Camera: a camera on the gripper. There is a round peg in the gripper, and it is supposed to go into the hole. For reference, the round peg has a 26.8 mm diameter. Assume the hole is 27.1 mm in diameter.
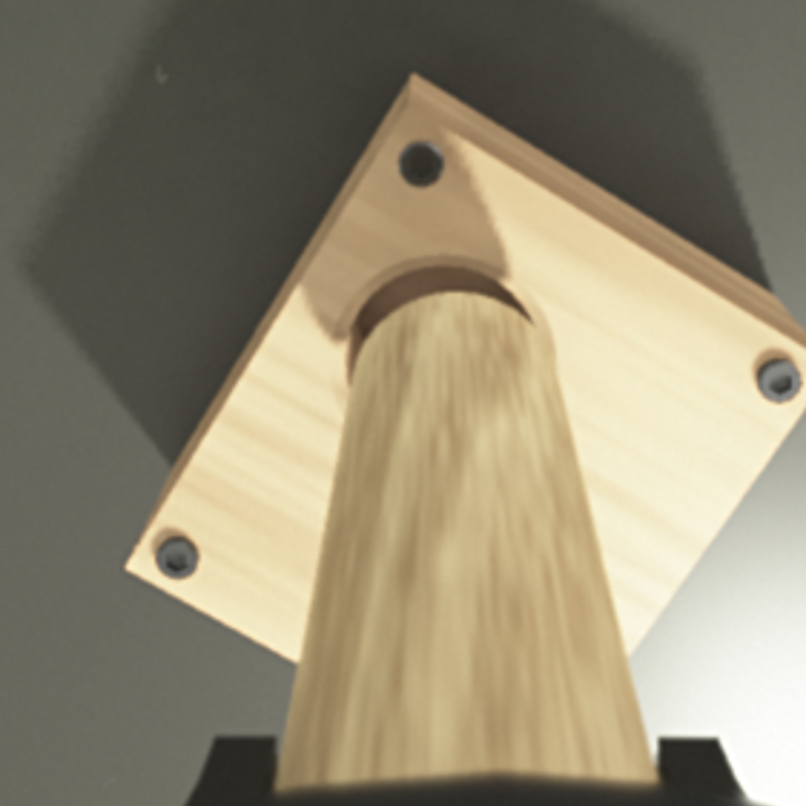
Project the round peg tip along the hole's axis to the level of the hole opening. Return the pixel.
(454, 365)

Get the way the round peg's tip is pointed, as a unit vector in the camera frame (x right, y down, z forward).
[0.00, -0.25, 0.97]

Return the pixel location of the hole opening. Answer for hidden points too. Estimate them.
(443, 365)

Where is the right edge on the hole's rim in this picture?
(542, 364)

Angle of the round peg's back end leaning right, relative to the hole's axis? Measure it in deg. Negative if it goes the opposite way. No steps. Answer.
0

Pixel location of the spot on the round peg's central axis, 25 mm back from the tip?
(457, 463)

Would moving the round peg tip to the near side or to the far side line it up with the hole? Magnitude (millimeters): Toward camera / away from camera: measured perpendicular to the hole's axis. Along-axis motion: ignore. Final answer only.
0.0 mm

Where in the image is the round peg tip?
(455, 393)

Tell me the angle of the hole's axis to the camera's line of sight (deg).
17

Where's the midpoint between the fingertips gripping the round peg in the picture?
(466, 767)
